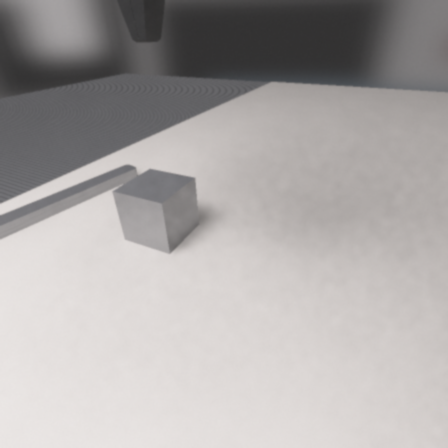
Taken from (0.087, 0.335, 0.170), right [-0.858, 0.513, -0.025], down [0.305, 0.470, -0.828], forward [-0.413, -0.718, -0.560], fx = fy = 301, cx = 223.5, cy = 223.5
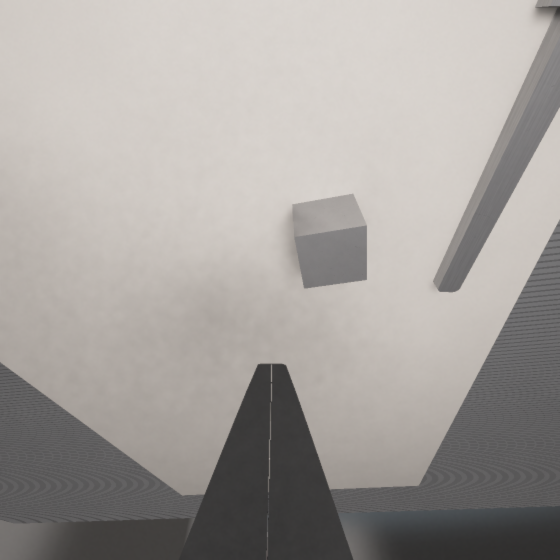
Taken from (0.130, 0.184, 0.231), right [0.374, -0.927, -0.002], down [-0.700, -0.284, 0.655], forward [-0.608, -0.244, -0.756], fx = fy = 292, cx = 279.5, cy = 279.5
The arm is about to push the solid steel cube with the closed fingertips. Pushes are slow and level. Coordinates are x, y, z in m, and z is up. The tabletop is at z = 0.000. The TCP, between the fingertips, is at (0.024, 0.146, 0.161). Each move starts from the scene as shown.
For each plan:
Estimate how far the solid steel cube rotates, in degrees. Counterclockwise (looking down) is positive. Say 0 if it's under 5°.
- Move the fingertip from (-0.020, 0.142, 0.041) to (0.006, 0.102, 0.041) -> 8
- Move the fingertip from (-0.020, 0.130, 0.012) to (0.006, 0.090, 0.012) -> 40
